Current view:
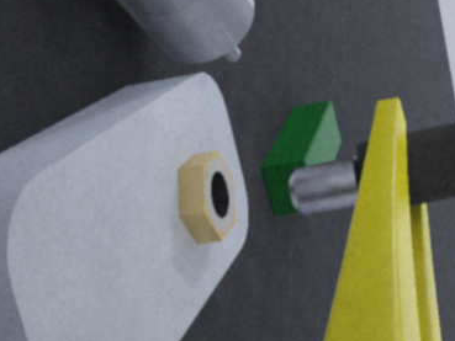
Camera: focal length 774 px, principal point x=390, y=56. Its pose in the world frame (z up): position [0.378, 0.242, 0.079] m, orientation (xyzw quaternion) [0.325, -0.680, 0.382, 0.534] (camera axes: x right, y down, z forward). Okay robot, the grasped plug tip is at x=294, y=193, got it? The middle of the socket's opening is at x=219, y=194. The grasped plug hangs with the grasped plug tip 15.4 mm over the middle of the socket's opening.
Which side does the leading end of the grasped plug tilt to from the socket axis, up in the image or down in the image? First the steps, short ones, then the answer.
Leading end at x=294, y=193
20 mm back along its center line: x=396, y=171
If it were straight, that would be at x=397, y=177
The difference has a component of 5.6 px up in the image
At about 5.41 px/mm, that's 5.6 / 5.41 = 1.0 mm
Its tail end leans asin(1.0 / 20) = 3° that way, so its leading end points down in the image
Answer: Down
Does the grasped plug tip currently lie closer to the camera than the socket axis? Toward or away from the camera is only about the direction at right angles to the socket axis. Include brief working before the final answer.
Leading end at x=294, y=193, socket at x=219, y=194
Gap along the axis ≈ 15.4 mm
Pushed straight in, it lands at x=217, y=204
Its miss has a component of 3.7 px closer to the camera
Scale that way ≈ 1.97 px/mm
Offset = 3.7 / 1.97 = 1.9 mm
Answer: Yes
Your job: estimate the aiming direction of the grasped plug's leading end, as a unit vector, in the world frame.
[-0.01, 0.07, -1.00]
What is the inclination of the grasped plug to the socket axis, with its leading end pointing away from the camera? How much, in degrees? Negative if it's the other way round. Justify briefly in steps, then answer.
If it were straight, the grasped plug would be seen about 74° from end-on
It's seen about 77° from end-on
Its tail end leans 77 - 74 = 3° farther from the camera, so its leading end points closer to the camera
Answer: -3
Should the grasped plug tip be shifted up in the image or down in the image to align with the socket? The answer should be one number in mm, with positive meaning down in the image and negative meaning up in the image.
-1.9
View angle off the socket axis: 68°
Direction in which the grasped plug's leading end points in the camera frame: [-0.97, 0.22, 0.08]
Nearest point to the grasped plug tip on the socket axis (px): x=295, y=182
